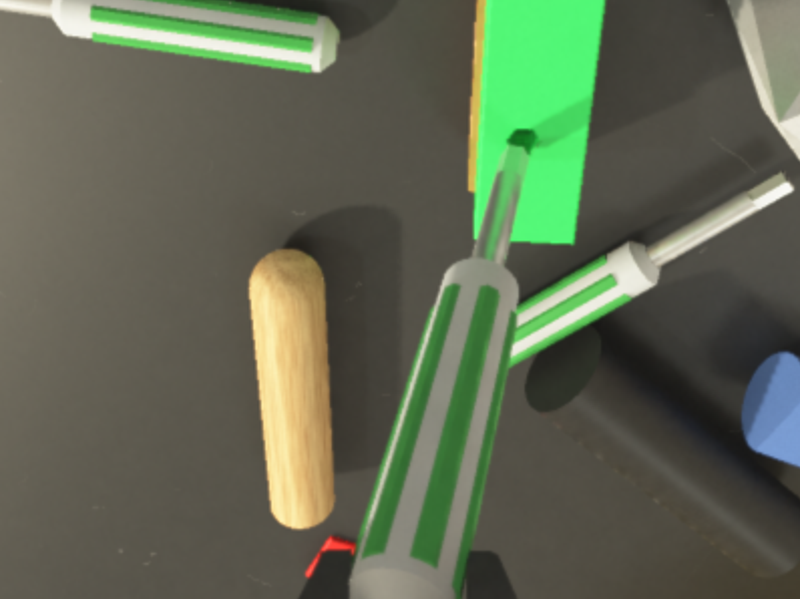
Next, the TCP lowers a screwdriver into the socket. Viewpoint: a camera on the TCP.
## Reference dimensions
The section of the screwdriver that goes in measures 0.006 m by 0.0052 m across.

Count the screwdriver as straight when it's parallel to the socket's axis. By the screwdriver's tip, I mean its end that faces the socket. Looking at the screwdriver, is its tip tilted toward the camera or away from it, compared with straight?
away
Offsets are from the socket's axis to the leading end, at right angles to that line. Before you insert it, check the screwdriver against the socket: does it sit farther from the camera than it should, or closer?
Farther
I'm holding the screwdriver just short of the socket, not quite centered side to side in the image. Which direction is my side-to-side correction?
Rightward.
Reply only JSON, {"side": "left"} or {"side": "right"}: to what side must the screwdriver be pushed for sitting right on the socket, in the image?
{"side": "right"}
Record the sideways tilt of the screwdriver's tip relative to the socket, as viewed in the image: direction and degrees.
Right, 9°
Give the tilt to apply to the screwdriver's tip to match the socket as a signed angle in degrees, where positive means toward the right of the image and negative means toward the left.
-9°
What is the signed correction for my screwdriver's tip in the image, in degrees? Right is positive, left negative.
-9°
